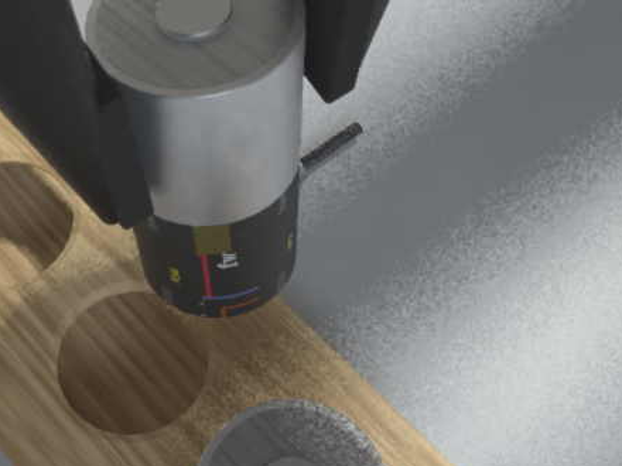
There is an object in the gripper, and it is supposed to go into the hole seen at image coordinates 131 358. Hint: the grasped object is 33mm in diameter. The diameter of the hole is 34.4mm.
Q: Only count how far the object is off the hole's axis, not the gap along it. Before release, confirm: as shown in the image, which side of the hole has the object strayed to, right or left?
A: Right
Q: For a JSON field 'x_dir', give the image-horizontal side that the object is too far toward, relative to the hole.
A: right
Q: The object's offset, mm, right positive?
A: 23.3 mm
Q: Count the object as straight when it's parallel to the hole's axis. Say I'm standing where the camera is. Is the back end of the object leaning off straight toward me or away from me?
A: Away
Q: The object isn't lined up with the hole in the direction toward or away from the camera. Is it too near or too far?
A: Too far
